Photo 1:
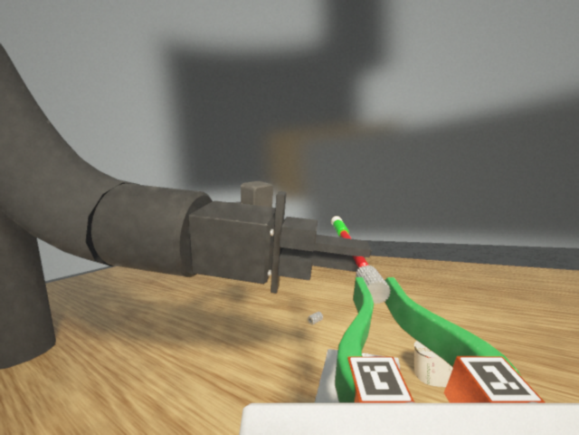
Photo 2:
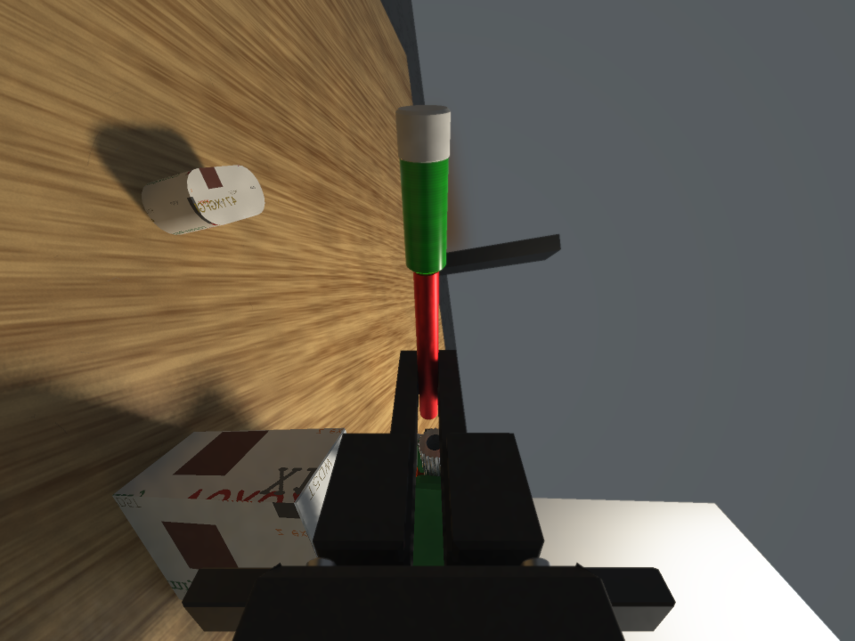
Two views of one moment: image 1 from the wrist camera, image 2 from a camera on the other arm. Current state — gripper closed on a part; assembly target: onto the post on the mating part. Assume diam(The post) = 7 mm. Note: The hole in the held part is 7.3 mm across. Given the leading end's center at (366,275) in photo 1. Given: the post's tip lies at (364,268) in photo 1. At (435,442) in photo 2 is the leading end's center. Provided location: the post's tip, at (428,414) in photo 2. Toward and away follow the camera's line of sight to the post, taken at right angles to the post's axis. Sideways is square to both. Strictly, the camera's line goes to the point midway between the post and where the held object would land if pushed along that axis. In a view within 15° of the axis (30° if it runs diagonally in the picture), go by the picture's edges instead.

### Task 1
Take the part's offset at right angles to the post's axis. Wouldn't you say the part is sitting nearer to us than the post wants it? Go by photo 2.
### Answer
Yes
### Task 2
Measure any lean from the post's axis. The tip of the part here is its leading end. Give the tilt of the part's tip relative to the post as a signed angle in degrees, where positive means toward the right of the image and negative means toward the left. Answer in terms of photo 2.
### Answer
-6°
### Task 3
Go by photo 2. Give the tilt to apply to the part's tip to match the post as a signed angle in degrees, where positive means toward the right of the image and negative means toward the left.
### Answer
+6°
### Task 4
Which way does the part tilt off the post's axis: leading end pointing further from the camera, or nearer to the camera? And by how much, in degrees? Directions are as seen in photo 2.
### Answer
Further, 3°
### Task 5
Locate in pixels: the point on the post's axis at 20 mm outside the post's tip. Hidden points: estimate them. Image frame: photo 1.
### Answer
(374,284)
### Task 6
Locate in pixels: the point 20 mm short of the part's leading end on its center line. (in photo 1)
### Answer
(376,290)
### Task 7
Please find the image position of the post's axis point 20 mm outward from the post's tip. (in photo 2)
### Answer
(429,442)
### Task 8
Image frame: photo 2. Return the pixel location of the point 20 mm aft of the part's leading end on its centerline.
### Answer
(439,468)
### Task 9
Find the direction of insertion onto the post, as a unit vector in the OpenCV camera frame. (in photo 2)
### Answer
[-0.01, -0.78, -0.63]
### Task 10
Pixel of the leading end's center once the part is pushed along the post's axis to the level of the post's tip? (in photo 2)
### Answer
(435,422)
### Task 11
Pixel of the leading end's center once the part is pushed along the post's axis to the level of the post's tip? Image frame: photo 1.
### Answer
(360,264)
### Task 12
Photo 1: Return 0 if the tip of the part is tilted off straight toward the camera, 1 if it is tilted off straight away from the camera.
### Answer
1
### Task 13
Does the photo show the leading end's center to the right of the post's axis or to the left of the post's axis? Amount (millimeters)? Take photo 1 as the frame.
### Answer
Left, 1.5 mm
